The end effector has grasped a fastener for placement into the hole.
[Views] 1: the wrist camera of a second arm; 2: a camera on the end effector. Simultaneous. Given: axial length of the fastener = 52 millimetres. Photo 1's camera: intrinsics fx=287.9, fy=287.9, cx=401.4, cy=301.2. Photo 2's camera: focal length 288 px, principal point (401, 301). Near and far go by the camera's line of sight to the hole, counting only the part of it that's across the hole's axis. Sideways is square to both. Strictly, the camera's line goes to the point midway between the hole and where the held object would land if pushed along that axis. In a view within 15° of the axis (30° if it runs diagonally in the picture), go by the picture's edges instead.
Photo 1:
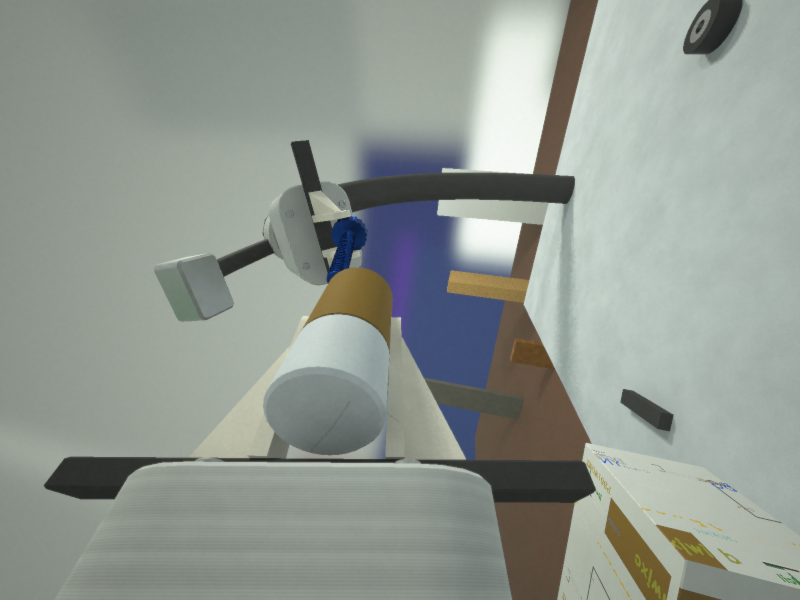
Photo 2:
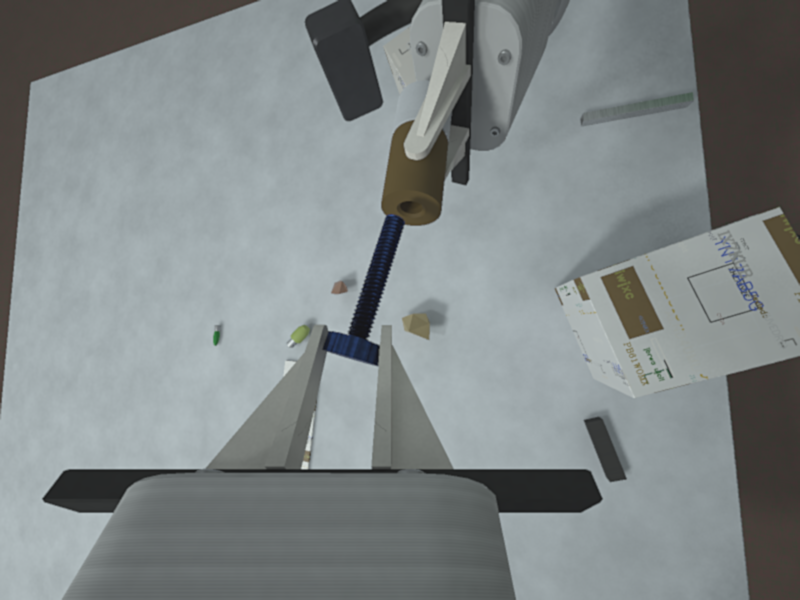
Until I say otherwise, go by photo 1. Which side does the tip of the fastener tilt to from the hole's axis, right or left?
Right

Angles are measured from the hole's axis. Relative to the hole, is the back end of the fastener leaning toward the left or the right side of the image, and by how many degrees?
Toward the left side, 5 degrees

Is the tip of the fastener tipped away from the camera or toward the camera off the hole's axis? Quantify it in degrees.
Away, 7°

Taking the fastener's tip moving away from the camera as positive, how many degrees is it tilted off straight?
7°
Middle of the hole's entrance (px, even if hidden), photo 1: (359, 299)
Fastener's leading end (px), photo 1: (335, 280)
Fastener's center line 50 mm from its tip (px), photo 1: (349, 233)
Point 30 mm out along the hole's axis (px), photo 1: (367, 270)
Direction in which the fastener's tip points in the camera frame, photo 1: [0.03, 0.57, -0.82]
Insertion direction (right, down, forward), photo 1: [0.00, 0.45, -0.89]
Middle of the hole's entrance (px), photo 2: (411, 209)
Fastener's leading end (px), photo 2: (395, 220)
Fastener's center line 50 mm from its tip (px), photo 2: (353, 351)
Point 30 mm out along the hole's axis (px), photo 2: (402, 277)
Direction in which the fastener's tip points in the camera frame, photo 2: [0.27, -0.93, 0.26]
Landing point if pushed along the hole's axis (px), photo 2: (399, 193)
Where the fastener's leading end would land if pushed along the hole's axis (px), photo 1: (329, 292)
